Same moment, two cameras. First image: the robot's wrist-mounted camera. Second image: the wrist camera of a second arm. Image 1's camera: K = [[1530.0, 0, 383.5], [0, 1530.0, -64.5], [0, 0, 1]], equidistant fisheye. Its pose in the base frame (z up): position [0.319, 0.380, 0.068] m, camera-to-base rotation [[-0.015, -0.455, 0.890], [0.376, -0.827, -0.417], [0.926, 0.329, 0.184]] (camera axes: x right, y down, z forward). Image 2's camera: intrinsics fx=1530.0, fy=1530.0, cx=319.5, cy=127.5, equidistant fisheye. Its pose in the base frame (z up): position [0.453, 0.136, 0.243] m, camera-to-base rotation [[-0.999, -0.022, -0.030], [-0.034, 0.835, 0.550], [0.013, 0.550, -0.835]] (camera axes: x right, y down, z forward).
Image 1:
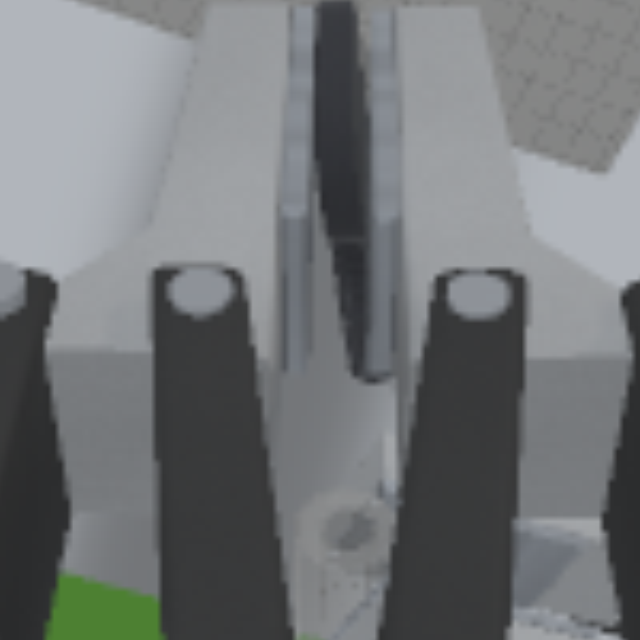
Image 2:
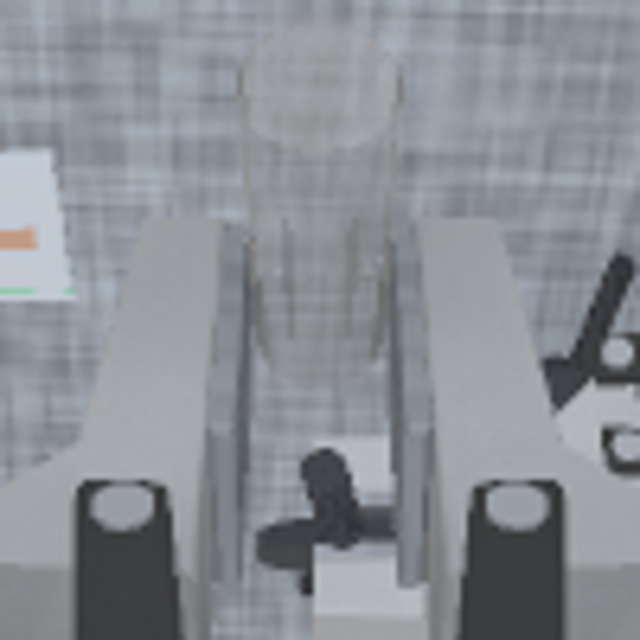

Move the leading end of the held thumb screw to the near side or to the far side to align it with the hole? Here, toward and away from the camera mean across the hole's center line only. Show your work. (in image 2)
Image 2: tip at [324, 470], hole at [319, 330]
Image 1: tip at [374, 364], hole at [347, 527]
Let g be the gap along the axis, d the offset away from image 2's camera, and s the offset to the right in image 2
s ≈ 0.5 mm
In image 2 it looks 16.9 mm out along the axis: 0.48 g - 0.88 d = 16.9
In image 1 it looks 18.6 mm out along the axis: 0.62 g - 0.01 d - 0.78 s = 18.6
Solving: g = 30.6 mm, d = -2.5 mm
Answer: Far side
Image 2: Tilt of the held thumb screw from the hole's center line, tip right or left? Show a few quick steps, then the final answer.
Tip at [324, 470]
30 mm back along its center line: [343, 532]
If it were straight, that would be at [323, 554]
The difference has a component of 20.2 px right
At about 7.25 px/mm, that's 20.2 / 7.25 = 2.8 mm
Its back end leans asin(2.8 / 30) = 5° that way, so its tip points left
Answer: Left
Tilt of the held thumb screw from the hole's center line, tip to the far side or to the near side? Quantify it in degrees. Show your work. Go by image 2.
Tip at [324, 470]
30 mm back along its center line: [343, 532]
If it were straight, that would be at [323, 554]
The difference has a component of 22.0 px to the far side
At about 6.7 px/mm, that's 22.0 / 6.7 = 3.3 mm
Its back end leans asin(3.3 / 30) = 6° that way, so its tip points to the near side
Answer: 6 deg to the near side
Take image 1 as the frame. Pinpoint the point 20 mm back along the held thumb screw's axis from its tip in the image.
[358, 243]
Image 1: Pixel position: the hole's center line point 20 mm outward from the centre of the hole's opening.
[349, 422]
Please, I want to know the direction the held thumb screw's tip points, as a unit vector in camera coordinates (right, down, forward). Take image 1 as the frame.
[0.08, 0.82, 0.57]
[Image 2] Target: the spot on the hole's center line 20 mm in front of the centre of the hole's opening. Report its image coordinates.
[319, 412]
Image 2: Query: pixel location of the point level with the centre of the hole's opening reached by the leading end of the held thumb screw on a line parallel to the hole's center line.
[324, 354]
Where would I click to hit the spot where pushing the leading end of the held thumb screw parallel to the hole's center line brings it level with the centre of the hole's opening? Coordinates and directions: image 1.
[369, 530]
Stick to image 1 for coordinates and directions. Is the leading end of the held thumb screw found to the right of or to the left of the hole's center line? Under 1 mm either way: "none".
Right
